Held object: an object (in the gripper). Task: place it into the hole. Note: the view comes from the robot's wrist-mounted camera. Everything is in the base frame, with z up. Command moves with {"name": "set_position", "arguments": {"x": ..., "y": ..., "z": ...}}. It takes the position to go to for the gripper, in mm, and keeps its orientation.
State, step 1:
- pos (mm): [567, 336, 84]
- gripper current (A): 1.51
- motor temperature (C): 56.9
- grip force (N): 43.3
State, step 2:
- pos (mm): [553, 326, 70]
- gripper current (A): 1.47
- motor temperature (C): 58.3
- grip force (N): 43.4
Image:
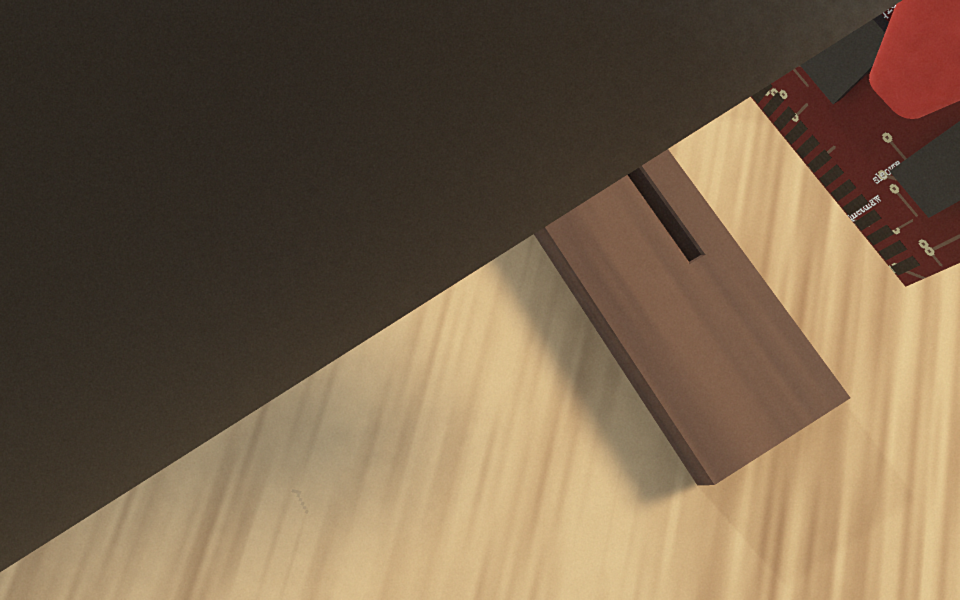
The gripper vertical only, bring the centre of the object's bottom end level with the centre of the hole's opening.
{"name": "set_position", "arguments": {"x": 553, "y": 326, "z": 32}}
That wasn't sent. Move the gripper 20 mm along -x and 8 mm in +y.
{"name": "set_position", "arguments": {"x": 533, "y": 334, "z": 70}}
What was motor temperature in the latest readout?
58.3 C
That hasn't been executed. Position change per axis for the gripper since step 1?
[-14, -10, -14]
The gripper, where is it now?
[553, 326, 70]
